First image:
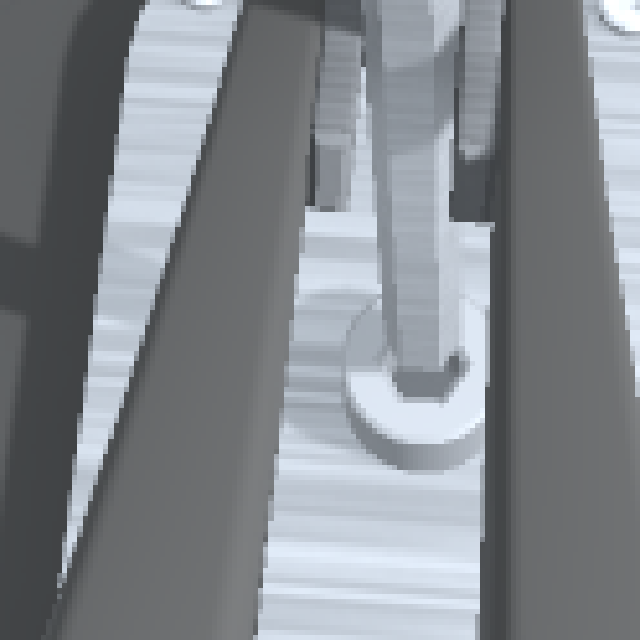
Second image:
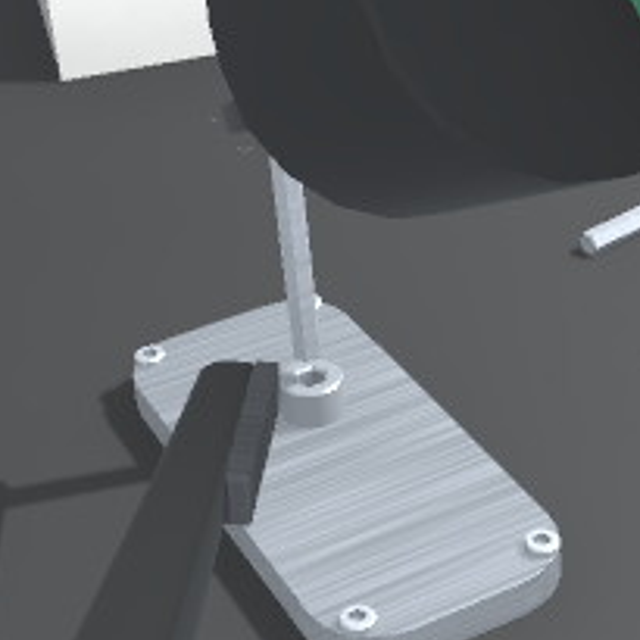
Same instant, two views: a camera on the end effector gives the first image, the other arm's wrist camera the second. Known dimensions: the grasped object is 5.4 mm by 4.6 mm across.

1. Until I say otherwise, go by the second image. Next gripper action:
It's lined up and straight, so guide it straight in.

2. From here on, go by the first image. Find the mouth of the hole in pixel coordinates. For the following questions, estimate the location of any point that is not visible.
(422, 361)

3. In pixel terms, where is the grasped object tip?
(422, 339)

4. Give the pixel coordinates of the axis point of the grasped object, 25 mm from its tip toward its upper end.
(417, 207)

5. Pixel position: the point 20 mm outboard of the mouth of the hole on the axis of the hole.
(421, 263)

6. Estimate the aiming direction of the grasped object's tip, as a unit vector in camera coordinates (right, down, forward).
[0.05, 0.51, 0.86]

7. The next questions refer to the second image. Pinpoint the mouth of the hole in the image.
(310, 376)

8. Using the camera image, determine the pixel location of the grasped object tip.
(307, 355)

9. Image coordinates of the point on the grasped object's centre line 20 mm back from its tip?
(296, 260)

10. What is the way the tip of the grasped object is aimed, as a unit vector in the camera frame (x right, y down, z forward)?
[0.07, 0.86, 0.50]

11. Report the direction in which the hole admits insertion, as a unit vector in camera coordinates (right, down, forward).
[0.06, 0.86, 0.50]

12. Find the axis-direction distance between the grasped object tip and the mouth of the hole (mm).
4.6

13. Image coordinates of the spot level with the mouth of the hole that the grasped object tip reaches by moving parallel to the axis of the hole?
(310, 376)

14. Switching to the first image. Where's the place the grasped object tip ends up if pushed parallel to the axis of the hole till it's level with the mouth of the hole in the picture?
(423, 360)
